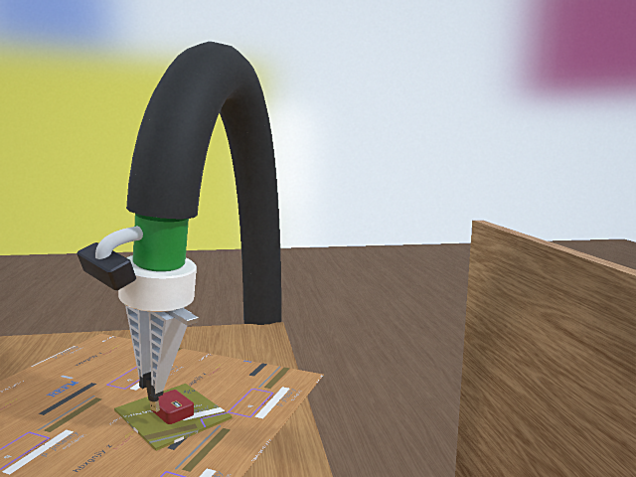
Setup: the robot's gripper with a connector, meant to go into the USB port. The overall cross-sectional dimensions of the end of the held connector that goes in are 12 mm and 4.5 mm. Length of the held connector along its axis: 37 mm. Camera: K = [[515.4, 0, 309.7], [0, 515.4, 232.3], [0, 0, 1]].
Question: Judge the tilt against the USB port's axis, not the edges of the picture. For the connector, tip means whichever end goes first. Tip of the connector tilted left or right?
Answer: Right
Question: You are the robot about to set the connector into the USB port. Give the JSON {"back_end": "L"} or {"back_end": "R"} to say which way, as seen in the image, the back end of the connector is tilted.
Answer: {"back_end": "L"}
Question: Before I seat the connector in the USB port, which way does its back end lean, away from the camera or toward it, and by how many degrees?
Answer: Away from the camera, by 6.1 degrees.
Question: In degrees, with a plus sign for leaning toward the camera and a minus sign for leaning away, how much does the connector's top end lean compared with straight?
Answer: -6.1°
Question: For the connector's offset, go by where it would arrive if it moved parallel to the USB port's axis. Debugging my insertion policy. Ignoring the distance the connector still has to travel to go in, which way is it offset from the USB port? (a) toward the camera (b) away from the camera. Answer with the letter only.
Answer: a
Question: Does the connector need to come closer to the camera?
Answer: No.
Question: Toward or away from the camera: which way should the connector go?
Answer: Away from the camera
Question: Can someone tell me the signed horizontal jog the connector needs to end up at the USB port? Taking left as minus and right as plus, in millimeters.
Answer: +23.6 mm
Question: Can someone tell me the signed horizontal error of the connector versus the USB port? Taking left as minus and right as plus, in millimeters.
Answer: -23.6 mm
